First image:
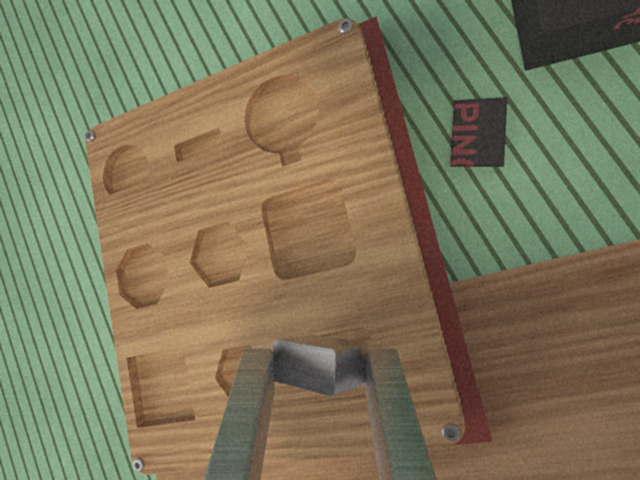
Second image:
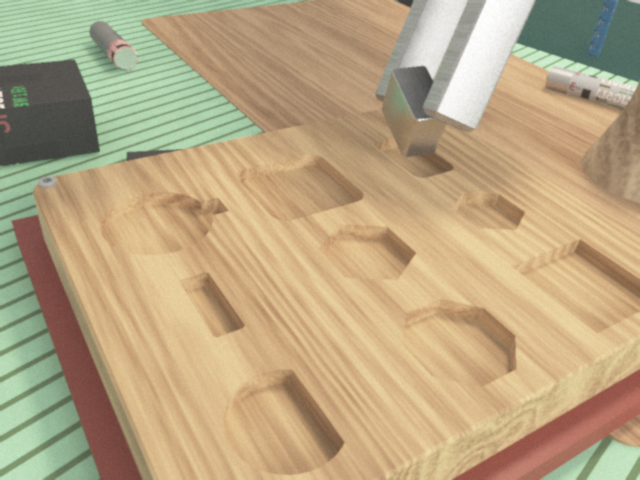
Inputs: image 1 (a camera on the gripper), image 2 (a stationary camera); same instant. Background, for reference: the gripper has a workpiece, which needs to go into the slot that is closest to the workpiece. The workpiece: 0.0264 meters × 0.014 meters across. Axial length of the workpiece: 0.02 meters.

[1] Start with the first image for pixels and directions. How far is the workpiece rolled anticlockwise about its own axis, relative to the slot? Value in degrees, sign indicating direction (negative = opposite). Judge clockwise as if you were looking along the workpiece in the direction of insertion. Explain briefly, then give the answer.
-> Across its leading end, its midline runs from [336, 377] to [337, 338]
Matched to the slot, that would run from [339, 377] to [333, 338]
So it's rolled about 14° clockwise
Final answer: -14
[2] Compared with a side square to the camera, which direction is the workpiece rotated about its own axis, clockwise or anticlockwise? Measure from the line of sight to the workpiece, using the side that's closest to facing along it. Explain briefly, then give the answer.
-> Across its leading end, its midline runs from [336, 377] to [337, 338]
Square to the camera, that would run from [341, 377] to [332, 338]
So it's rolled about 19° clockwise
Final answer: Clockwise
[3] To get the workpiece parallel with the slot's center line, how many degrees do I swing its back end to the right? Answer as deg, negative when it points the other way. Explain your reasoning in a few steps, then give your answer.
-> Leading end at [336, 357]
20 mm back along its center line: [301, 366]
If it were straight, that would be at [320, 373]
The difference has a component of 20.5 px to the left
At about 2.99 px/mm, that's 20.5 / 2.99 = 6.9 mm
Its back end leans asin(6.9 / 20) = 20° that way, so its leading end points to the right
Final answer: 20
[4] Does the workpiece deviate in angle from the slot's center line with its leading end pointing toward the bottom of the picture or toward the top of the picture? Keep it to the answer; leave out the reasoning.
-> Down
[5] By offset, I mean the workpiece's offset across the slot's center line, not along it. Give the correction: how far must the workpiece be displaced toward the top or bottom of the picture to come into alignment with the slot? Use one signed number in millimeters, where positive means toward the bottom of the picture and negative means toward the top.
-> +2.6 mm
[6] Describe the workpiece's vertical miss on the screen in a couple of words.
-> Too far up
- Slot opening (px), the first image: [335, 357]
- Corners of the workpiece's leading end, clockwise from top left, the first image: [309, 334], [368, 342], [367, 384], [308, 371]
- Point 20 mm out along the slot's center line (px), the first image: [320, 372]
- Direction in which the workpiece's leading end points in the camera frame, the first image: [0.60, 0.12, 0.79]
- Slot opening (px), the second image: [413, 155]
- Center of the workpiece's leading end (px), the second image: [407, 130]
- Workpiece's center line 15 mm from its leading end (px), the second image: [417, 102]
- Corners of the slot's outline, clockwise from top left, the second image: [370, 142], [407, 134], [458, 168], [419, 179]
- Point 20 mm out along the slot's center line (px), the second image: [422, 108]
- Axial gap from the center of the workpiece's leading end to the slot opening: 9.8 mm
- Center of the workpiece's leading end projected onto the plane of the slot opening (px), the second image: [404, 152]
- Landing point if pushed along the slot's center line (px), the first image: [342, 351]
